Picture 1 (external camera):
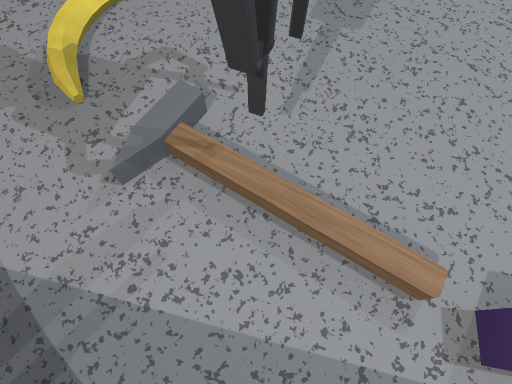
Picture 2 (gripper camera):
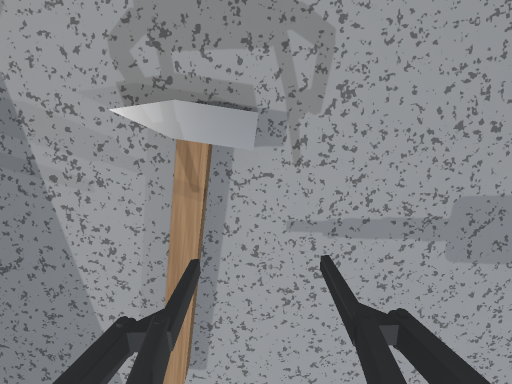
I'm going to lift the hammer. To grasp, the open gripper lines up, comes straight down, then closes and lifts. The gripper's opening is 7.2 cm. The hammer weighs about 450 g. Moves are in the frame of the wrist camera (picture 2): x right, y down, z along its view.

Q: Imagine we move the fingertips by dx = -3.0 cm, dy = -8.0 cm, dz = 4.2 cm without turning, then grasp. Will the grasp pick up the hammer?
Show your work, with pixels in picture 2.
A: Open fingertips: (172, 144) and (267, 141)
Their height above the table: 0.7 cm
Way in: clear.
The fingers overlap it by 1.9 cm from their tips.
Width at the pads: 5.6 cm
Once gripped, the pads press on it head-on.
Weight: about 450 g
Center of mass: (198, 145), 1.6 cm horizontally from the middle of where it's gripped
The pads can hold that.
Answer: Yes
